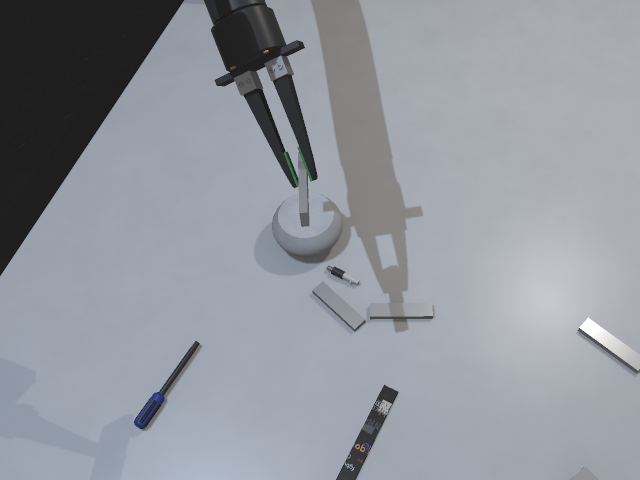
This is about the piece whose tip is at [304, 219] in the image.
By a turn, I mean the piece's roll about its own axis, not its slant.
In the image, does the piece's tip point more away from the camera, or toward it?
Toward

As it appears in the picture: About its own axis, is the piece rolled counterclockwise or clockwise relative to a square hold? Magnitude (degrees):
Clockwise, 23 deg
